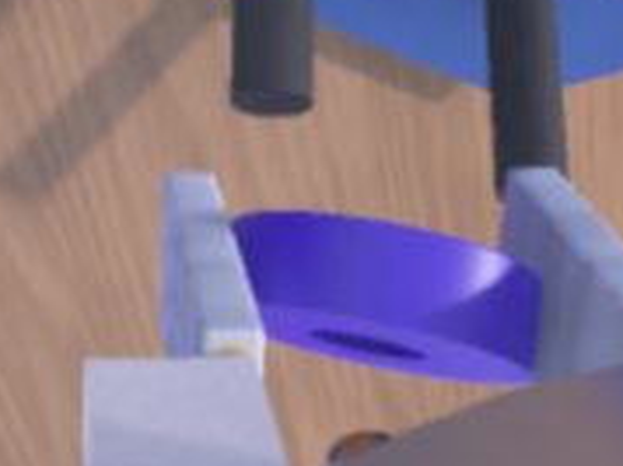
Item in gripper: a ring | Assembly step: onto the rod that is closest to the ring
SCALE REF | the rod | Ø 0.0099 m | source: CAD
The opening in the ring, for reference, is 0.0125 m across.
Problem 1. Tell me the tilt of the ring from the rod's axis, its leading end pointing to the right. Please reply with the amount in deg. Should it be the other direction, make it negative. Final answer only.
9
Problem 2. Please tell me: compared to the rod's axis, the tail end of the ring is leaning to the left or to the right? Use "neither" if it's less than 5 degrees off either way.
left
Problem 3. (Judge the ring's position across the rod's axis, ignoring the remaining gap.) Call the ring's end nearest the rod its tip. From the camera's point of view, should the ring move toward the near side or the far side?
Toward the far side.
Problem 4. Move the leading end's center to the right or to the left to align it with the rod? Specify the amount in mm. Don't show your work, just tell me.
left, 12 mm
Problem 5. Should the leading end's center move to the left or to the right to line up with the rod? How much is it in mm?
left, 12 mm
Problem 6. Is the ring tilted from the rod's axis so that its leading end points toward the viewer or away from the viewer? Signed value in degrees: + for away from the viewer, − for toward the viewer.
-2
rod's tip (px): [271, 103]
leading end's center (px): [378, 255]
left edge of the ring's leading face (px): [227, 225]
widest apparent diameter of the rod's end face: 84 px
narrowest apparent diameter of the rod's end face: 29 px
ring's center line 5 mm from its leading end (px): [371, 300]
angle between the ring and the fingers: 52 degrees
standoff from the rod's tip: 18 mm
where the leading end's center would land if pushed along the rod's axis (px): [376, 97]
